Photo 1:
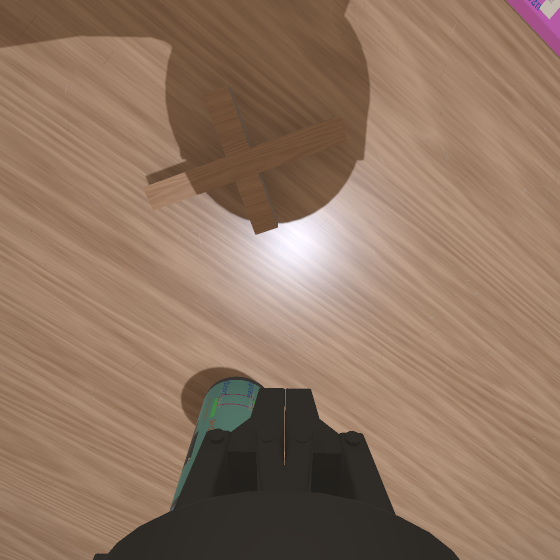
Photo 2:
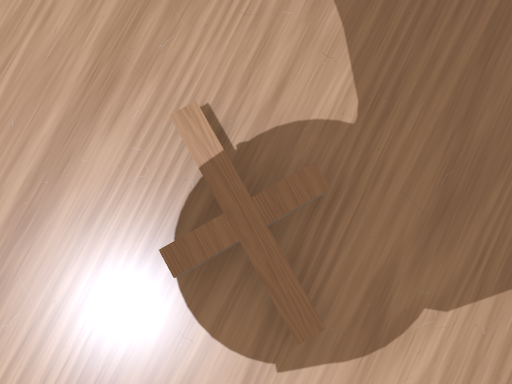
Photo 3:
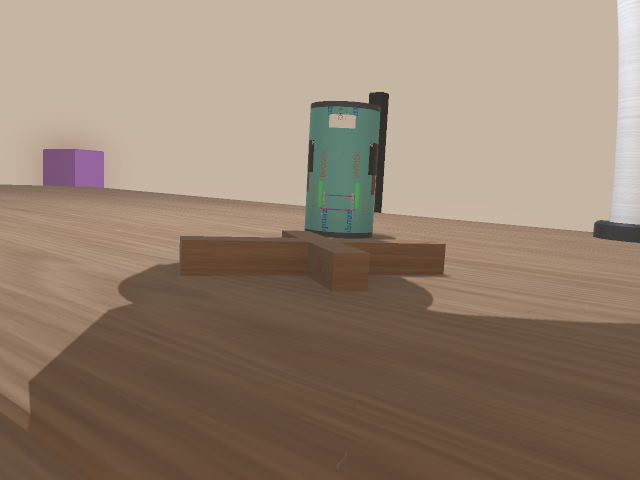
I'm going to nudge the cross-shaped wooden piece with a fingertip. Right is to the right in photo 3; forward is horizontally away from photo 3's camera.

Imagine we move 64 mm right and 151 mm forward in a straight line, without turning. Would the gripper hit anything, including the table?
No.
